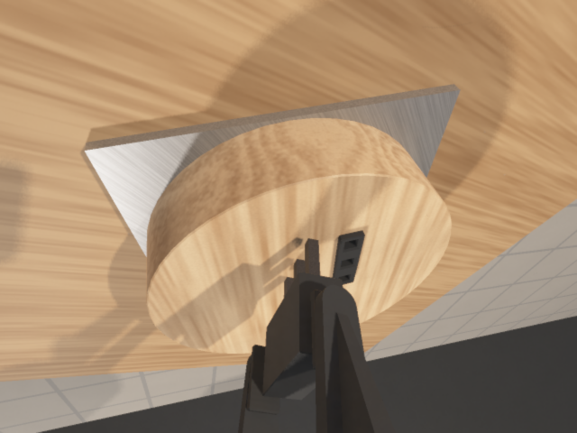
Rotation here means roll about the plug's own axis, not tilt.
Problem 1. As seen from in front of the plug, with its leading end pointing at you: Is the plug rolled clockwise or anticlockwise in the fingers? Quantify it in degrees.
9.7° clockwise

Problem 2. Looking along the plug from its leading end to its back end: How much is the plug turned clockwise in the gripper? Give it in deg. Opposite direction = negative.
9.7
